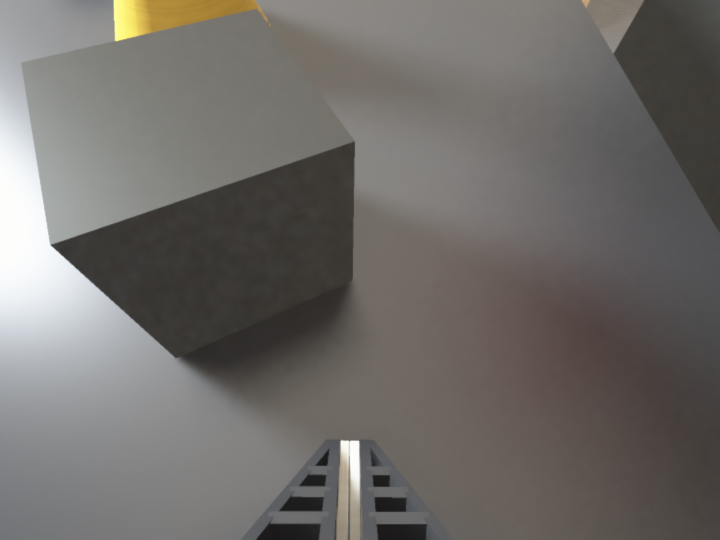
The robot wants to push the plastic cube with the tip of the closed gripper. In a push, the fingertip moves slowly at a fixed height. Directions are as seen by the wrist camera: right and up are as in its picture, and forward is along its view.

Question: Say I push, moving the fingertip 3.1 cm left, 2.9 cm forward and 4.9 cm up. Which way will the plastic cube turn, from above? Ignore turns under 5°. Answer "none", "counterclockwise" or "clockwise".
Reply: none

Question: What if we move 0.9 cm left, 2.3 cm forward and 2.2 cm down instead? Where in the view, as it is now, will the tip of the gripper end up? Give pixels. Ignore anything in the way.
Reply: (316, 517)

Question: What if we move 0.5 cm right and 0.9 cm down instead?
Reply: (375, 522)

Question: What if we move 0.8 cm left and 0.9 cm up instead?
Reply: (306, 429)
